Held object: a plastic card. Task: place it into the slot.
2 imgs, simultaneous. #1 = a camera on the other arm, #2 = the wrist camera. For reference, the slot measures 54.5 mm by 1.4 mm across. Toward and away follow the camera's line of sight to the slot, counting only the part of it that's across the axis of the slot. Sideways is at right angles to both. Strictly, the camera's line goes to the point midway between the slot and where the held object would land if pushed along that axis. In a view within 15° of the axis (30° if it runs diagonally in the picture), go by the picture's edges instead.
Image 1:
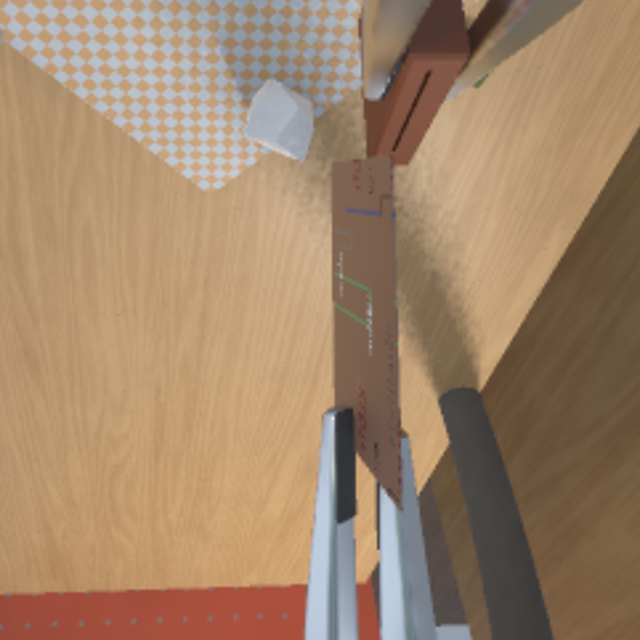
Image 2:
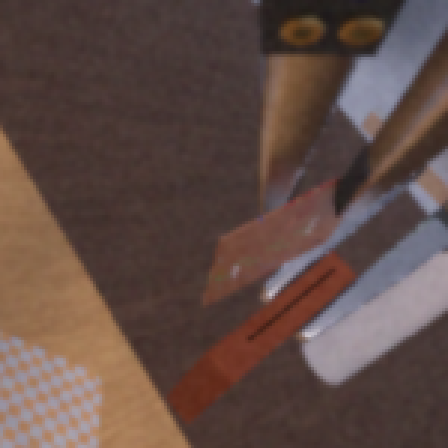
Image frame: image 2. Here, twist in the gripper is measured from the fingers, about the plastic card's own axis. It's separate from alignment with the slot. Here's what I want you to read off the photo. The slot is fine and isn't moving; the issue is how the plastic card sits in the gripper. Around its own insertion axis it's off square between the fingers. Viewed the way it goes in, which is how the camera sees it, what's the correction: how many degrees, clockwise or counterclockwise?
28 degrees clockwise

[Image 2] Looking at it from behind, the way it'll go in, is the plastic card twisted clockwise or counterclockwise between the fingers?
counterclockwise

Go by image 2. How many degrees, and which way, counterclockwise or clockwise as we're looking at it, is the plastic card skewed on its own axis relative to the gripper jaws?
28 degrees counterclockwise

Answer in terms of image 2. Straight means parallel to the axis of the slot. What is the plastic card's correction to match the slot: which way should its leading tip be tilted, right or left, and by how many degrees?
Left, 2 degrees

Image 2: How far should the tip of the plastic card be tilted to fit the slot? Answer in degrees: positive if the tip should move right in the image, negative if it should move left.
-2°

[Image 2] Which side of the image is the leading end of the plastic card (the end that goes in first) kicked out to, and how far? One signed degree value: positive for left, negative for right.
-2°

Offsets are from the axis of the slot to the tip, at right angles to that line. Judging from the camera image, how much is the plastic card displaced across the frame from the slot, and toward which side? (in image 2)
15.6 mm toward the left

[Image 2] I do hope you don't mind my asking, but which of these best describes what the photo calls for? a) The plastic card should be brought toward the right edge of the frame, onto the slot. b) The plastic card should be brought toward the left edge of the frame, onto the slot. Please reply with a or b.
a

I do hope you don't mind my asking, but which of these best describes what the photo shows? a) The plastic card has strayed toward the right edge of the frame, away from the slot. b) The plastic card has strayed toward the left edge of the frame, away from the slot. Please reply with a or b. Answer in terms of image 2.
b

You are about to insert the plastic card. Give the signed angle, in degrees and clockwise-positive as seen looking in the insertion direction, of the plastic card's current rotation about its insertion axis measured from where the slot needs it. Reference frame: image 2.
+12°

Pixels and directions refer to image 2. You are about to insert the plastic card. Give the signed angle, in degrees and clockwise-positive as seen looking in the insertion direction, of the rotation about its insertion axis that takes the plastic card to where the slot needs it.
-12°

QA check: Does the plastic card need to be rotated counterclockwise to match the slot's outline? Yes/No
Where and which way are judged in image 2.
Yes

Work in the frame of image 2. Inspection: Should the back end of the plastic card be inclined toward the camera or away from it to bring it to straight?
The back end should be inclined 19° away from the camera.

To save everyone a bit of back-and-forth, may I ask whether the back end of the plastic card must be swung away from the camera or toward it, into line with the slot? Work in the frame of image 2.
Away
